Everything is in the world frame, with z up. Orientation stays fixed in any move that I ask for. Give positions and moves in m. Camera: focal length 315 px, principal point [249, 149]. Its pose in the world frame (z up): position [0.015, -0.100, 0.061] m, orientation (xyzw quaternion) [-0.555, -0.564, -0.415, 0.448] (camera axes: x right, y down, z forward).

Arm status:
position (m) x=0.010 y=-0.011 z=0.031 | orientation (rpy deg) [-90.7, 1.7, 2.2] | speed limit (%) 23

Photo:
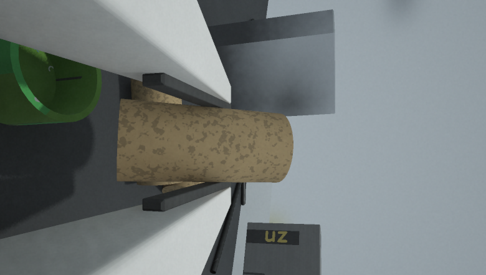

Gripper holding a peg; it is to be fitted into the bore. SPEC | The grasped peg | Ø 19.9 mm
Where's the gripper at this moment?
x=0.010 y=-0.011 z=0.031
